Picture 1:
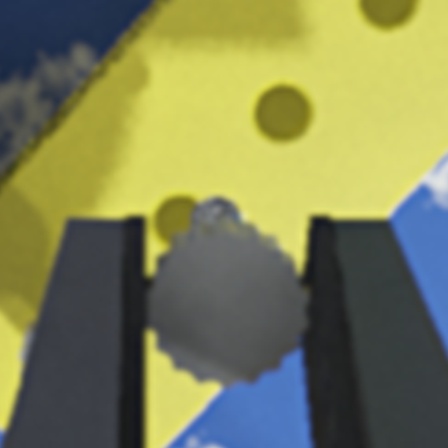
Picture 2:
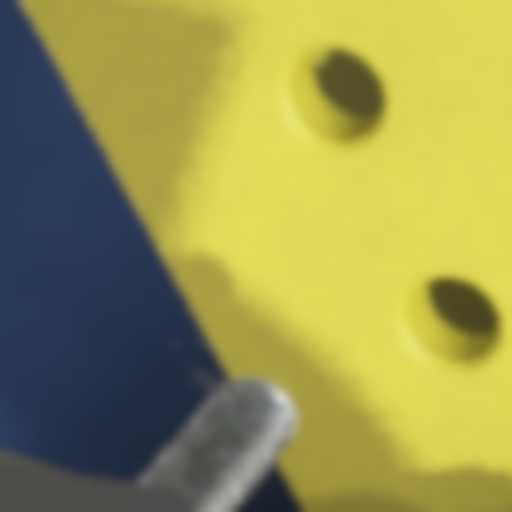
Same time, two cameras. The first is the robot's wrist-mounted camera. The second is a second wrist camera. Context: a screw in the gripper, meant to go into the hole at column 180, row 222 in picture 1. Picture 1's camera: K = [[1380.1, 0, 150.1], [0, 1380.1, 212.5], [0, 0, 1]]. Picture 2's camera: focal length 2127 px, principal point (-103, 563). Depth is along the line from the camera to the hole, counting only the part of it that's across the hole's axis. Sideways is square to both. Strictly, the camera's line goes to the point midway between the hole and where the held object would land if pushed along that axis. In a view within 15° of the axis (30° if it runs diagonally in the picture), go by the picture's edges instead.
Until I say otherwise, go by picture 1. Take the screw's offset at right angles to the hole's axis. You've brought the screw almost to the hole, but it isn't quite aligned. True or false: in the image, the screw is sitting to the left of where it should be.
False

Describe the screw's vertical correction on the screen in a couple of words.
Move it down
